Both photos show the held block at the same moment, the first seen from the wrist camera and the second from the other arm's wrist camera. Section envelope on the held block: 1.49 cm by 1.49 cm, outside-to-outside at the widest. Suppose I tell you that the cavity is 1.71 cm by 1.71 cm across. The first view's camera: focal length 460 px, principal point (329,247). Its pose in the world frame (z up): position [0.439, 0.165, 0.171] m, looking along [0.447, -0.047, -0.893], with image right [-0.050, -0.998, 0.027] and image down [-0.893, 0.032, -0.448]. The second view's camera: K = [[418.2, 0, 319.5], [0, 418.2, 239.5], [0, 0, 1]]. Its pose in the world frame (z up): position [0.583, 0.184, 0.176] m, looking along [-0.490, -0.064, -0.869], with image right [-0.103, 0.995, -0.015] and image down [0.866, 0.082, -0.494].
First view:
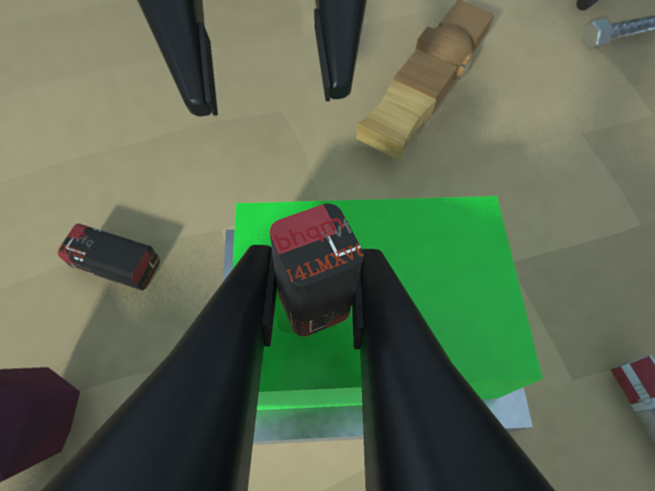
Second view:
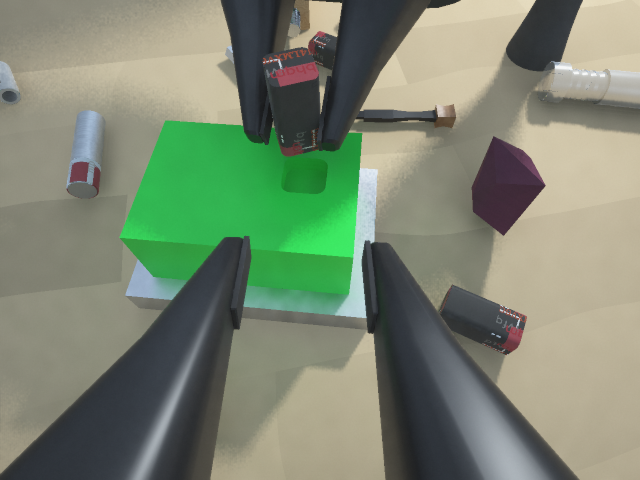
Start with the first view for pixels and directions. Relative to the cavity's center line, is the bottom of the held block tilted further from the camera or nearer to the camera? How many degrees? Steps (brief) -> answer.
If it were straight, the held block would be seen about 20° from end-on
It's seen about 21° from end-on
Its upper end leans 21 - 20 = 1° further from the camera, so its bottom points nearer to the camera
=> 1 degree nearer

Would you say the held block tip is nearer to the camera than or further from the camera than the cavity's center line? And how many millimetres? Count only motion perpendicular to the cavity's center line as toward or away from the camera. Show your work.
The first view: bottom at (313,302), cavity at (305,303)
The second view: bottom at (298,138), cavity at (304,175)
Let g be the gap along the axis, d the offset away from the first view's camera, and s the offset to the right in the first view
s ≈ 2.1 mm
In the first view it looks 0.1 mm out along the axis: 0.34 g + 0.94 d - 0.02 s = 0.1
In the second view it looks 13.4 mm out along the axis: 0.62 g - 0.77 d + 0.14 s = 13.4
Solving: g = 14.7 mm, d = -5.2 mm
=> 5.2 mm nearer

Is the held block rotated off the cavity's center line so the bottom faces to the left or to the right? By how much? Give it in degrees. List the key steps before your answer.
Bottom at (313,302)
30 mm back along its center line: (316,244)
If it were straight, that would be at (313,248)
The difference has a component of 2.8 px to the right
At about 5.25 px/mm, that's 2.8 / 5.25 = 0.5 mm
Its upper end leans asin(0.5 / 30) = 1° that way, so its bottom points to the left
=> 1 degree left

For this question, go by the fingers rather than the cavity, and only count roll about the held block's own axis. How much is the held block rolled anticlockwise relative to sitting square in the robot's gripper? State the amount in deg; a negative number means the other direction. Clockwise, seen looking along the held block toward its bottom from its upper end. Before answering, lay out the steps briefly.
Across its bottom, its midline runs from (285,313) to (341,291)
Square in the fingers, that would run from (283,301) to (343,303)
So it's rolled about 25° anticlockwise
=> 25

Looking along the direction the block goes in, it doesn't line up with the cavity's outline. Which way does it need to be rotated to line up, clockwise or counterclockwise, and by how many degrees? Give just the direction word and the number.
clockwise 21
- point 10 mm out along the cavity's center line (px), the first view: (305,290)
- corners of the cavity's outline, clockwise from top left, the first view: (275,276), (334,274), (337,331), (275,334)
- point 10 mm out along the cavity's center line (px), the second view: (303,157)
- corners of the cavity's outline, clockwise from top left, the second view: (285,156), (328,159), (324,194), (279,191)
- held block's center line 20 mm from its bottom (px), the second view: (293,94)
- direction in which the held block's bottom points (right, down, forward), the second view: [0.04, 0.47, 0.88]
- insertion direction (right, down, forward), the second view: [0.01, 0.49, 0.87]
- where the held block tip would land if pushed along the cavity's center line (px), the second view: (300,164)
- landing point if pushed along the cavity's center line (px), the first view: (314,320)

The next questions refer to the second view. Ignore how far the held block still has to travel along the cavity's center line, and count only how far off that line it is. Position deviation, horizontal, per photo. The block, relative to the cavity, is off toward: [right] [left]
Left

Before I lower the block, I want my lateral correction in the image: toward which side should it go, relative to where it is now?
The right.
